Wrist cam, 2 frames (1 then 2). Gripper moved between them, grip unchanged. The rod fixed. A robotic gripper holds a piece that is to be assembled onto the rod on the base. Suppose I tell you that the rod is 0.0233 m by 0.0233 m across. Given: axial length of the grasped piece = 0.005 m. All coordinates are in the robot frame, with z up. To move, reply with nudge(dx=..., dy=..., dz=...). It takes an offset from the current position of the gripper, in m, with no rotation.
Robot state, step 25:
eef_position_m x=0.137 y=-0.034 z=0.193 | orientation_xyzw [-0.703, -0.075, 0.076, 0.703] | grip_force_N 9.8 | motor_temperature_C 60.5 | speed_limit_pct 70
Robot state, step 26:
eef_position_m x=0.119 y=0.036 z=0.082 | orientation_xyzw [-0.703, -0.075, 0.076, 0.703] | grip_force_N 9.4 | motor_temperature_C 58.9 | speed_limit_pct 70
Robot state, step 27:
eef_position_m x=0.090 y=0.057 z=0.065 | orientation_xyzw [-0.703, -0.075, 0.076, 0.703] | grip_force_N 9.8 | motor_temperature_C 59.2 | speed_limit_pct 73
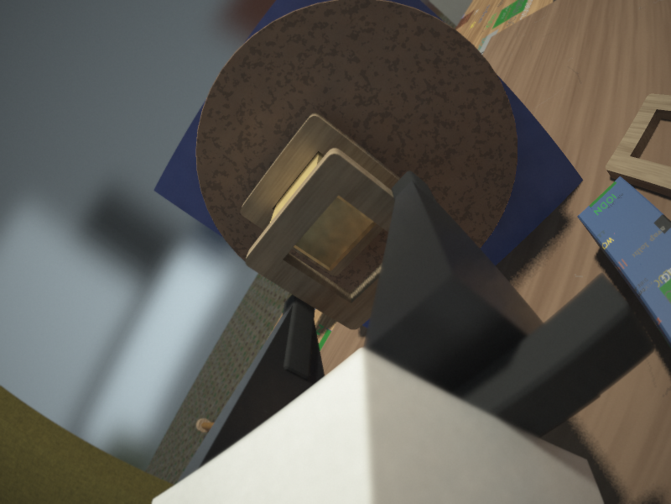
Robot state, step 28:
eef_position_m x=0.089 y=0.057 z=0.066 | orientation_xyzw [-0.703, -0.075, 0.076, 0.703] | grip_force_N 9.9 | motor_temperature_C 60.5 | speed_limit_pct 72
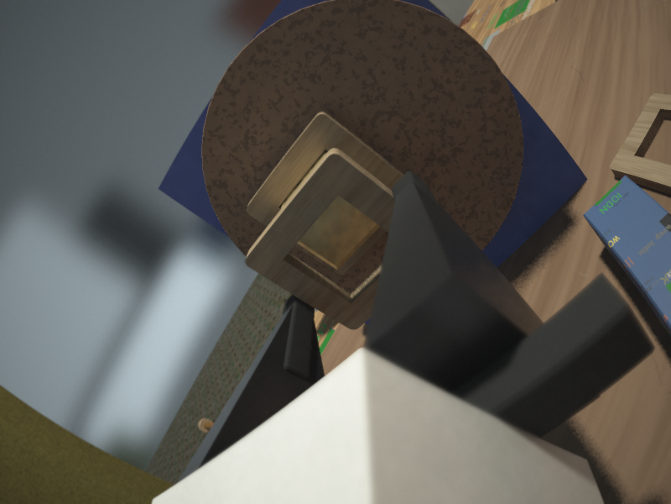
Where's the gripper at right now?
x=0.089 y=0.057 z=0.066
